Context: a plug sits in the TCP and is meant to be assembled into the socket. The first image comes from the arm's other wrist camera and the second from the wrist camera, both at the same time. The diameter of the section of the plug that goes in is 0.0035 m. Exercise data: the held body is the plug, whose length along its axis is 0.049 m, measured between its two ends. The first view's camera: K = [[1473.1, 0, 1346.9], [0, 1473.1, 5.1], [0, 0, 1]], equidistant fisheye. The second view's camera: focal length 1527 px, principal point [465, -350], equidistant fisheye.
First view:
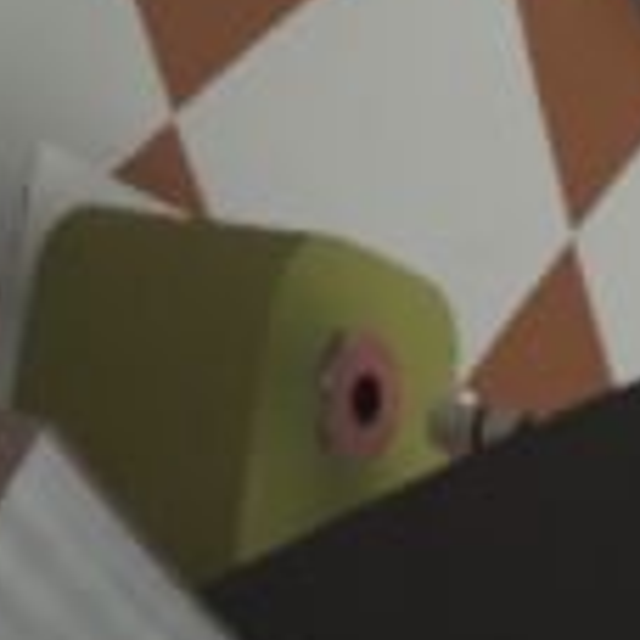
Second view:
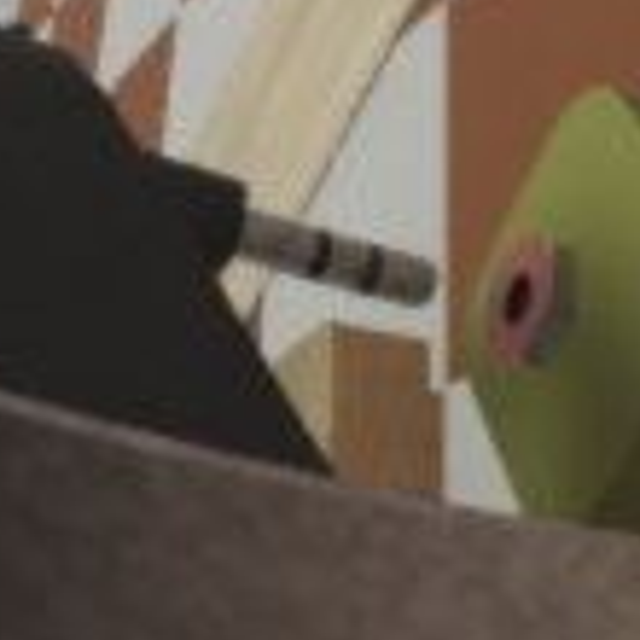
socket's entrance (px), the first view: [366, 399]
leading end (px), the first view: [435, 423]
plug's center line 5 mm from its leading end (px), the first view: [493, 433]
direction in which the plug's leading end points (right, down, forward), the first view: [-1.00, -0.02, 0.00]
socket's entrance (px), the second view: [517, 299]
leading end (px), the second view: [430, 286]
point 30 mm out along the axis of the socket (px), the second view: [88, 174]
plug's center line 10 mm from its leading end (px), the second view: [288, 246]
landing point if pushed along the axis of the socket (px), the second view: [519, 309]
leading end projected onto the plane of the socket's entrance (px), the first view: [362, 411]
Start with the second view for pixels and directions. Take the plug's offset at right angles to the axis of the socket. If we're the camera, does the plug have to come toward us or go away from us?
away from us
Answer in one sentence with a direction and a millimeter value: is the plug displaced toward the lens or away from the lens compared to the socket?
It is displaced 1 mm toward the lens.
